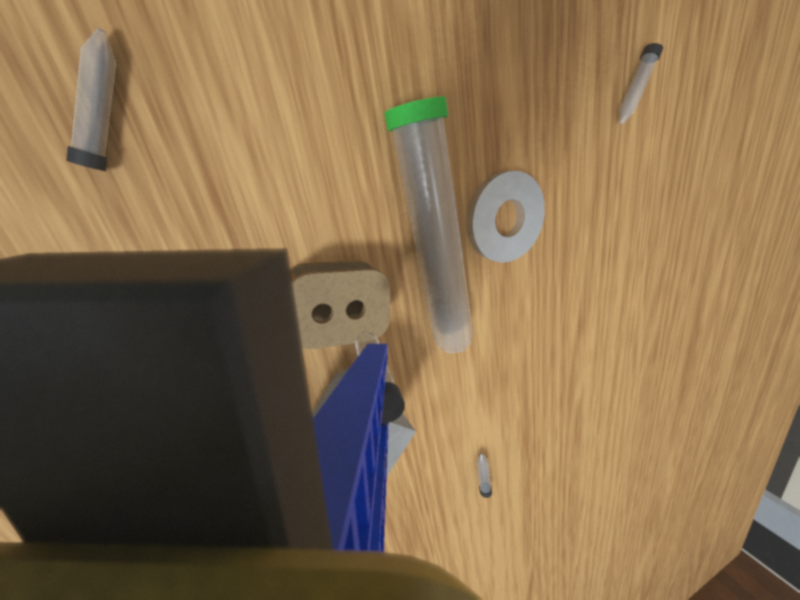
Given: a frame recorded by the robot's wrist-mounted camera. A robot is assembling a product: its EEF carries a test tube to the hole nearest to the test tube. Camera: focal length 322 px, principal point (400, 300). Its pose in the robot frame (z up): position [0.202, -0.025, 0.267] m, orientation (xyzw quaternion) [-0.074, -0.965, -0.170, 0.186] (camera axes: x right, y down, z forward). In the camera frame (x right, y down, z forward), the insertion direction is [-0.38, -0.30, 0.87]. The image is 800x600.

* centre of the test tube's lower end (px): (363, 333)
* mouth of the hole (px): (355, 309)
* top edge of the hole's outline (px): (355, 300)
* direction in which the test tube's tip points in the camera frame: [-0.24, -0.38, 0.89]
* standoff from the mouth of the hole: 26.6 mm
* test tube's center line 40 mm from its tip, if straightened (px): (402, 385)
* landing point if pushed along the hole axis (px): (347, 311)
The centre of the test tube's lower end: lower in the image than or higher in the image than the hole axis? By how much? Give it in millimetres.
lower, 0.1 mm
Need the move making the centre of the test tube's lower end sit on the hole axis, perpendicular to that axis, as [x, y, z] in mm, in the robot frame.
[-3.9, 0.2, 0.0]
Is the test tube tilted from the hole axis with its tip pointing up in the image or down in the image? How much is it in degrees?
up, 4°
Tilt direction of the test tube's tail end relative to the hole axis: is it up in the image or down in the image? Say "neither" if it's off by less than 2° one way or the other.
down
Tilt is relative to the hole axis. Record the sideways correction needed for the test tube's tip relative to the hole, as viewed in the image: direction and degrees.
Left, 8°
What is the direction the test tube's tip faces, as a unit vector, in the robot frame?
[-0.15, -0.05, -0.99]
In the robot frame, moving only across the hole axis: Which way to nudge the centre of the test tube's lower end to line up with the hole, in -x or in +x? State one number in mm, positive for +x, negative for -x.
-3.9
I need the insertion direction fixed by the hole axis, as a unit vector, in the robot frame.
[0.00, 0.00, -1.00]
